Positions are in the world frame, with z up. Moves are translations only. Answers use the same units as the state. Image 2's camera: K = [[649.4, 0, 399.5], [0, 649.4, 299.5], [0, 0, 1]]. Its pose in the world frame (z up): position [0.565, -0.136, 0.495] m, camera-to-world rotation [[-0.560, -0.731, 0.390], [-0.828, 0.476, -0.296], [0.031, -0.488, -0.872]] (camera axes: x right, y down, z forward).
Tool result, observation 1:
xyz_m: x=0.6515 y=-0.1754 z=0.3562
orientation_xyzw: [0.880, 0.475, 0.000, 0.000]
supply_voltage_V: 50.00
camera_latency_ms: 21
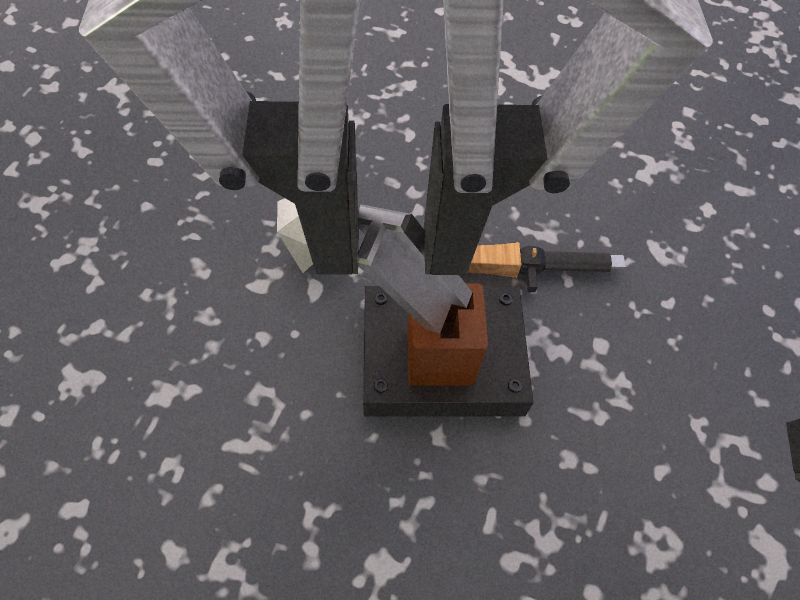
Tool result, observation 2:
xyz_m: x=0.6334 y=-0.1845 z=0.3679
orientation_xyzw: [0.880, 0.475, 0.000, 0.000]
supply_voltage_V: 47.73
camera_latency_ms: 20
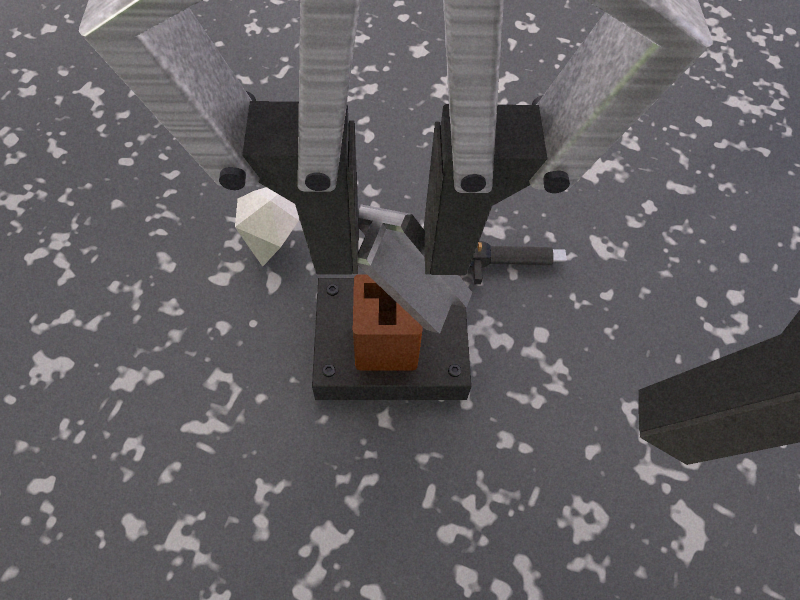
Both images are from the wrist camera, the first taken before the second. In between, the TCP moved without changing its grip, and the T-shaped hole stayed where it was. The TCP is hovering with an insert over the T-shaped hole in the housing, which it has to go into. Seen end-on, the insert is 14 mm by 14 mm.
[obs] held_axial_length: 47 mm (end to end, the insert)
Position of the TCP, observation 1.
x=0.6515 y=-0.1754 z=0.3562

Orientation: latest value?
[0.880, 0.475, 0.000, 0.000]

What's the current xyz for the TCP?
x=0.6334 y=-0.1845 z=0.3679
